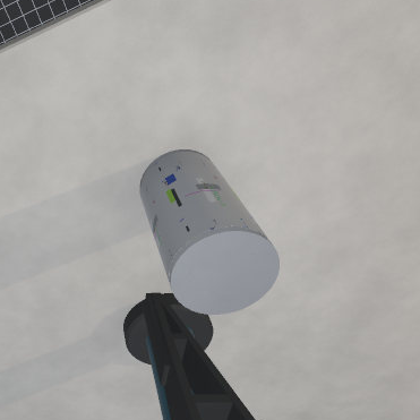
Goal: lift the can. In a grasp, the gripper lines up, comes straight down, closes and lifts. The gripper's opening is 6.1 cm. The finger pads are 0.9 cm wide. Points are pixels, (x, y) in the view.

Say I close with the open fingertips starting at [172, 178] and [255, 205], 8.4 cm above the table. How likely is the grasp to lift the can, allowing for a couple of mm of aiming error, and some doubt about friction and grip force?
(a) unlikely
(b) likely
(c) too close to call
a
